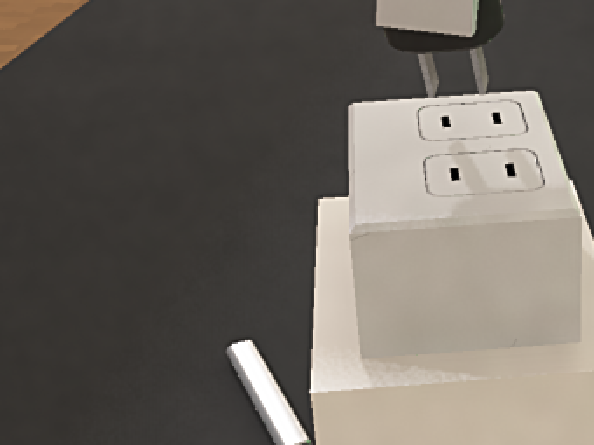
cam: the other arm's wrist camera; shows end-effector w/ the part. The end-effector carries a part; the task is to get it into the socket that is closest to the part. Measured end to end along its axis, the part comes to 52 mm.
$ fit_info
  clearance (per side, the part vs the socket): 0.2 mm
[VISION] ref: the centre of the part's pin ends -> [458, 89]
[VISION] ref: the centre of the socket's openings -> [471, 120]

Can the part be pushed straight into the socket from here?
Not yet. Swing the part's upper end 8° to the right and 12° away from the viewer, pivoting on its tip. Roll it 15° anticlockwise, as seen from its upper end. Shift the part 2.8 mm to the right and 0.5 mm away from the viewer. Then slide it straight in.
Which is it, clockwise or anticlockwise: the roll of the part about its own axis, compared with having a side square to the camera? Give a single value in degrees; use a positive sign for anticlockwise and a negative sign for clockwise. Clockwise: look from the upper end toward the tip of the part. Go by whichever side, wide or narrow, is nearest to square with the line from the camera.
-16
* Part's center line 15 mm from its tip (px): [447, 38]
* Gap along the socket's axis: 8.6 mm
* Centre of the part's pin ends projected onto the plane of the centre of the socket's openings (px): [460, 121]
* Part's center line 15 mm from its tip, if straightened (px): [456, 31]
